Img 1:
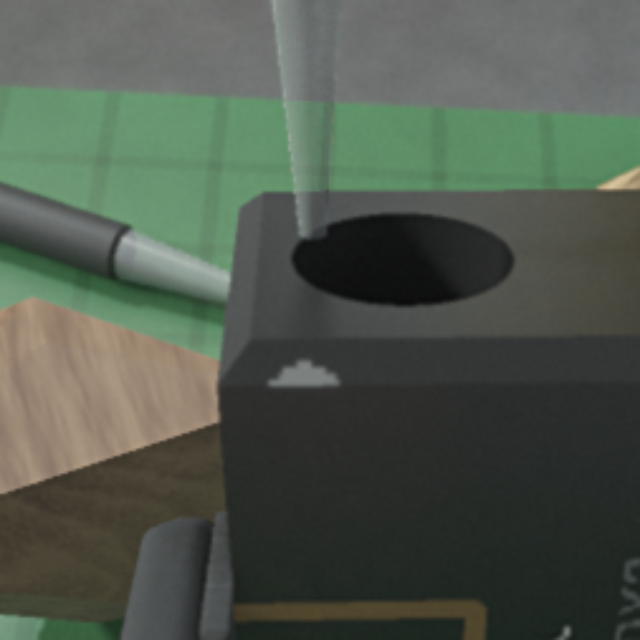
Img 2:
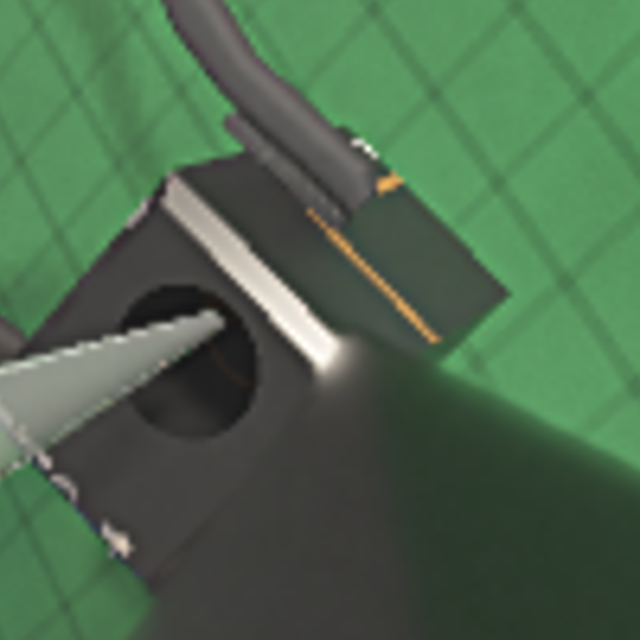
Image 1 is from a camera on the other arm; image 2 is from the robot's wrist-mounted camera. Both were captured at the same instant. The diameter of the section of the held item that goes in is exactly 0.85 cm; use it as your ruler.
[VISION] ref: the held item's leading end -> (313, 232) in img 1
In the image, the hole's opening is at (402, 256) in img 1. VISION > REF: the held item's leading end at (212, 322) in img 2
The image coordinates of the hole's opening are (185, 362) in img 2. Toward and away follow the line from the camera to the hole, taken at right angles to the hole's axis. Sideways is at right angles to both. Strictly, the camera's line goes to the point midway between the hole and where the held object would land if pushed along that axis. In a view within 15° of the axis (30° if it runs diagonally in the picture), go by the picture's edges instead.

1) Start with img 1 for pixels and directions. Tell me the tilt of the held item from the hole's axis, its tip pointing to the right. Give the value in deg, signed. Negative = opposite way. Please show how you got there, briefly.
Tip at (313, 232)
10 mm back along its center line: (308, 73)
If it were straight, that would be at (308, 73)
The difference has a component of 0.0 px to the left
At about 16.83 px/mm, that's 0.0 / 16.83 = 0.0 mm
Its back end leans asin(0.0 / 10) = 0° that way
So: 0
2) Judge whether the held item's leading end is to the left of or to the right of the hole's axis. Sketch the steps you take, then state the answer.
Tip at (313, 232), hole at (402, 256)
Gap along the axis ≈ 1.8 mm
Pushed straight in, it lands at (313, 259)
Its miss has a component of 88.8 px to the left
Scale that way ≈ 15.41 px/mm
Offset = 88.8 / 15.41 = 5.8 mm
So: Left
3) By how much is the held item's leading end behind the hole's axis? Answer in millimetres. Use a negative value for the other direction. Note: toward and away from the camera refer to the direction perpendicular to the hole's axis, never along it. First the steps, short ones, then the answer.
Img 1: tip at (313, 232), hole at (402, 256)
Img 2: tip at (212, 322), hole at (185, 362)
Let g be the gap along the axis, d the offset away from img 1's camera, and s the offset to the right in img 1
s ≈ -5.8 mm
In img 1 it looks 1.4 mm out along the axis: 0.91 g + 0.41 d + 0.01 s = 1.4
In img 2 it looks -2.2 mm across the axis (down is positive): 0.95 d + 0.31 s = -2.2
Solving: g = 1.8 mm, d = -0.4 mm
So: -0.4
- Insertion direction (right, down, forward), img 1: [-0.01, 0.79, 0.61]
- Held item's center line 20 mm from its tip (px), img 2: (100, 372)
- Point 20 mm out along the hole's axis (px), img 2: (73, 417)
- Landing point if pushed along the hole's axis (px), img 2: (221, 317)
